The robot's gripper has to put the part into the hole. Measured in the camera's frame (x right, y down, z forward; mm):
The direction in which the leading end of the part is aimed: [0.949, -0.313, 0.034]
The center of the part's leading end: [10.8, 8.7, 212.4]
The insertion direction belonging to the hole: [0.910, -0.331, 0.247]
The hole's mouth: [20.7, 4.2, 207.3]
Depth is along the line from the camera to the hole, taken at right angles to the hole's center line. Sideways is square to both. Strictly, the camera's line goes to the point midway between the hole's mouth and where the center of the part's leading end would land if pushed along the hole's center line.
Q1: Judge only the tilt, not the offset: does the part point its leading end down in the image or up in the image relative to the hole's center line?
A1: down
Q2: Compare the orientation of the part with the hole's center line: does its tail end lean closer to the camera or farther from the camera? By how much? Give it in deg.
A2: farther, 12°
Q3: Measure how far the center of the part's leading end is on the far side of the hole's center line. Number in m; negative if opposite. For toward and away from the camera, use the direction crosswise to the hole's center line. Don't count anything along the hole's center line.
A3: 0.0077
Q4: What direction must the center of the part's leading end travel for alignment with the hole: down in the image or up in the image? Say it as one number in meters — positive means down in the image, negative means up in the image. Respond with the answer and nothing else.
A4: -0.0004
